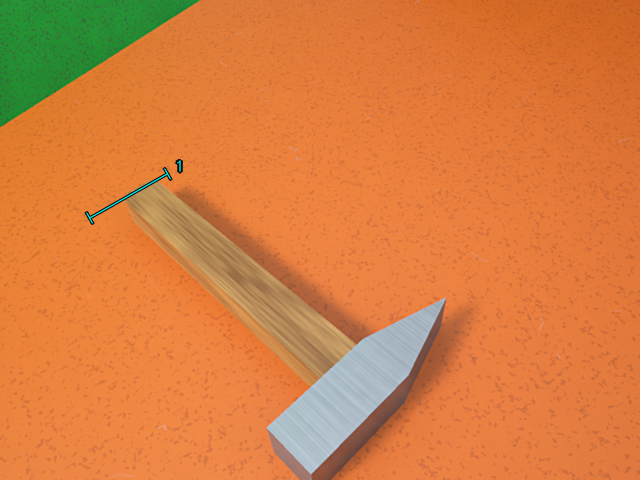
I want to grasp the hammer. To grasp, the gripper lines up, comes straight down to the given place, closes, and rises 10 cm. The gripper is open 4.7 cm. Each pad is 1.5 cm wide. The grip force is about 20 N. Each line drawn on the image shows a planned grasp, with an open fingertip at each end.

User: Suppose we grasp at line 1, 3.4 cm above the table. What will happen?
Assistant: The fingers miss it, and close on air.
